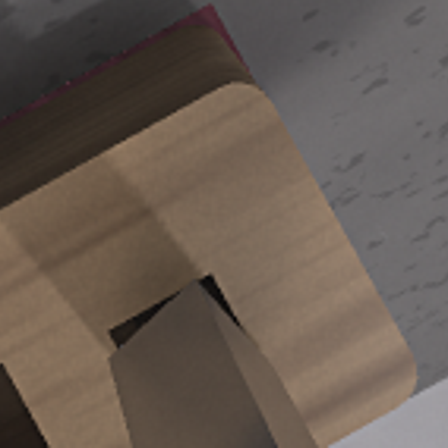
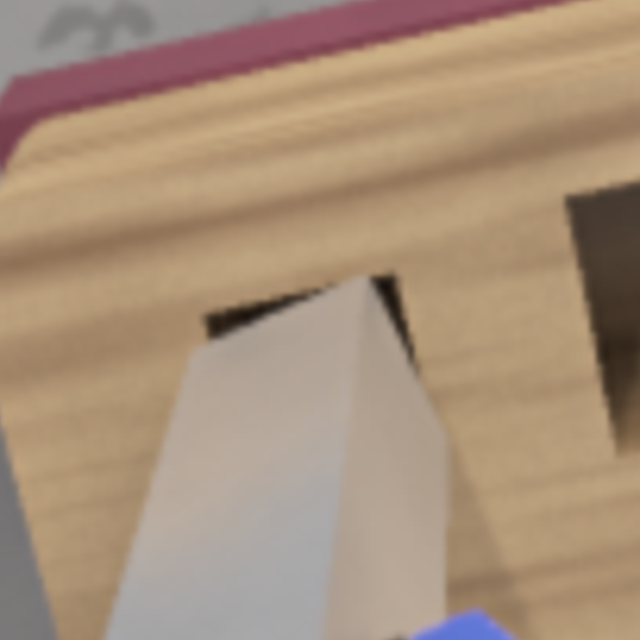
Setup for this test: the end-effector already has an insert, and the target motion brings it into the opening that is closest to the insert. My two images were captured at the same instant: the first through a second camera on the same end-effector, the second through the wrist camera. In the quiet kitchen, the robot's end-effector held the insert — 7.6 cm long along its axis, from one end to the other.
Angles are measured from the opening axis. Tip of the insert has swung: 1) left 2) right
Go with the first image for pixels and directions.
1
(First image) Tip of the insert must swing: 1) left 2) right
2
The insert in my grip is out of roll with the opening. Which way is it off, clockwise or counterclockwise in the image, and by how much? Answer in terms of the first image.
Counterclockwise, by 13°.
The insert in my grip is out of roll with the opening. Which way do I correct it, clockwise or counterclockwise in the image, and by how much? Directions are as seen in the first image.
Clockwise, by 13°.
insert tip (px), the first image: (190, 362)
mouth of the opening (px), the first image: (188, 353)
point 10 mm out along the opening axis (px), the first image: (200, 390)
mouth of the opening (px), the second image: (320, 386)
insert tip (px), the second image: (320, 396)
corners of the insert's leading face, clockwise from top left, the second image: (191, 350), (367, 272), (449, 441), (275, 515)
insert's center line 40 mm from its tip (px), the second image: (291, 584)
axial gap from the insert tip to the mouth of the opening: 0.003 m
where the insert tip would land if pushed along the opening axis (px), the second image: (321, 387)
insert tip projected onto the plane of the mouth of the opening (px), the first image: (187, 353)
